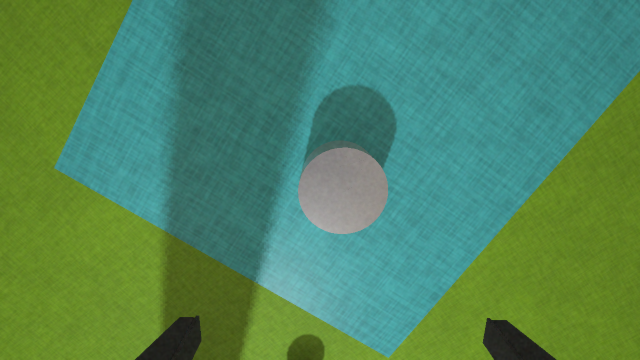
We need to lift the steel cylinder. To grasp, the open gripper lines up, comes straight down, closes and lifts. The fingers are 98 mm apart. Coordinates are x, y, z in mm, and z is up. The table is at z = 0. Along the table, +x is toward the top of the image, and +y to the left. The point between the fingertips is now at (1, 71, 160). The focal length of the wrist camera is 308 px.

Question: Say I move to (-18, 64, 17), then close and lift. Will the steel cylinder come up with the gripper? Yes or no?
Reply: No

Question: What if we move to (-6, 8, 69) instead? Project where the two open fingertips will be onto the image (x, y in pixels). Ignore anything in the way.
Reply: (352, 233) and (505, 235)

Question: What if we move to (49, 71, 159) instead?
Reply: (186, 193) and (502, 198)

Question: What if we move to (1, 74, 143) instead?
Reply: (207, 295) and (452, 297)

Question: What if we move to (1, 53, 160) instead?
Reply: (253, 327) and (535, 329)

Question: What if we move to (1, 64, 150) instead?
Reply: (227, 307) and (485, 309)

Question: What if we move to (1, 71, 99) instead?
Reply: (242, 245) and (423, 247)

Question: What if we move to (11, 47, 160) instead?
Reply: (269, 302) and (558, 305)
